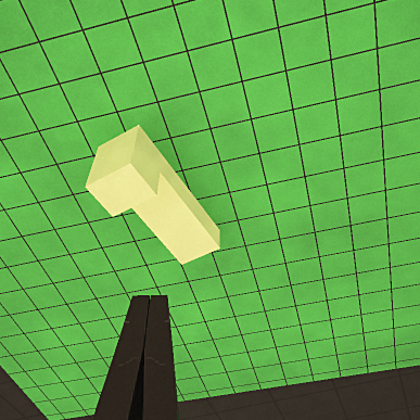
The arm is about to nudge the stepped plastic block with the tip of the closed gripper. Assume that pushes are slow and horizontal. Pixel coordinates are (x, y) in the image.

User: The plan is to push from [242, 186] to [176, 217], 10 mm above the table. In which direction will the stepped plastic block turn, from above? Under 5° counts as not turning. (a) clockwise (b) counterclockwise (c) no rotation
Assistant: a

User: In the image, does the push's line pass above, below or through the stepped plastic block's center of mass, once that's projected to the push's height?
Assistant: Below it

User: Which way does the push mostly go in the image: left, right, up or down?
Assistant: left
